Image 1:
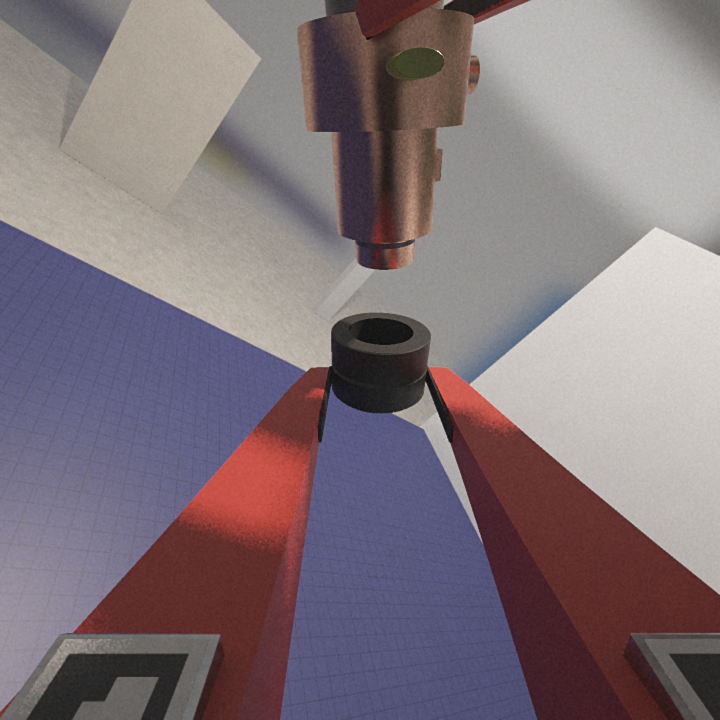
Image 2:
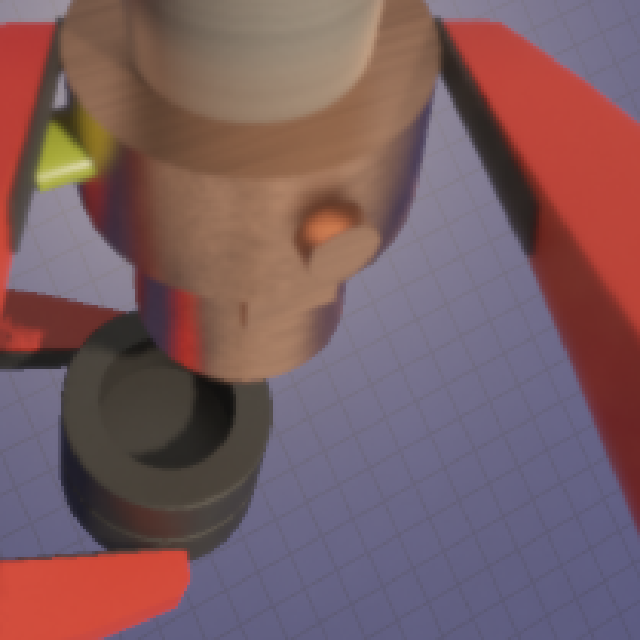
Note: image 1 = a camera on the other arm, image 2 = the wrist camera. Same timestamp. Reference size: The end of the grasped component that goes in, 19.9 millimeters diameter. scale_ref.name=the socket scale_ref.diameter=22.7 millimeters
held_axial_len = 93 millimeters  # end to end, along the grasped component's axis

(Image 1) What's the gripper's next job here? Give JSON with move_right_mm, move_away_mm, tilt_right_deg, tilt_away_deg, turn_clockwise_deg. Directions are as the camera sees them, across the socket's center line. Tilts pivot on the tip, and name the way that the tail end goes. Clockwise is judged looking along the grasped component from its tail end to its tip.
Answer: {"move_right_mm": 0.1, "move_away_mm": -9.0, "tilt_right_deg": 3, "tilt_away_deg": 5, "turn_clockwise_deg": 0}
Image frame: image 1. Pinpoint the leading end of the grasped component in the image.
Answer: (384, 260)
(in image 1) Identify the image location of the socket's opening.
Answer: (381, 330)
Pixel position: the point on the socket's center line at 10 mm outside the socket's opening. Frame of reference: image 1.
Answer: (382, 303)
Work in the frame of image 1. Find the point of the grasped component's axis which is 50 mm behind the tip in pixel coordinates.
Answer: (384, 80)
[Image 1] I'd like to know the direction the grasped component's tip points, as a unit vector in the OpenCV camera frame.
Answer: [0.04, 0.84, 0.55]
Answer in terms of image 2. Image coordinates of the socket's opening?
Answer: (167, 400)
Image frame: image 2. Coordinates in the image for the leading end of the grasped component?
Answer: (237, 326)
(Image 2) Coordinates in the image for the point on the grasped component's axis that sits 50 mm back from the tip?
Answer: (245, 96)
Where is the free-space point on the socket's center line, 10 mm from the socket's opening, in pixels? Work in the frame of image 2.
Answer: (172, 369)
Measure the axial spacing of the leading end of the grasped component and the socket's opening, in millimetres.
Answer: 22.4 mm
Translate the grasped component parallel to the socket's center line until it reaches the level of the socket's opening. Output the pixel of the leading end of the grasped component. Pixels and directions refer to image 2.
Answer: (221, 397)
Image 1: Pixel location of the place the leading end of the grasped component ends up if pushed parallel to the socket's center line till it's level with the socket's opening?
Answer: (381, 320)
